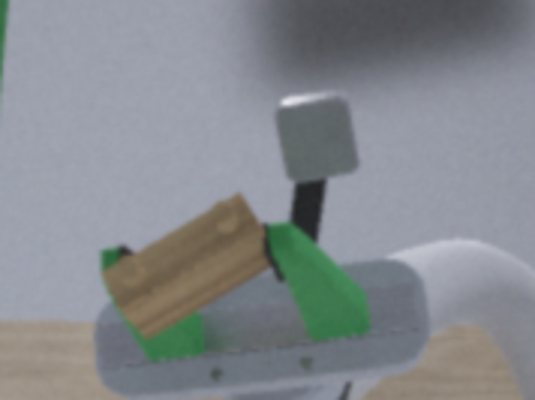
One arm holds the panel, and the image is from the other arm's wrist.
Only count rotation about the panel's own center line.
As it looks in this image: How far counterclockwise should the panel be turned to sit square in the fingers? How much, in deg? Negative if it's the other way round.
-24.6
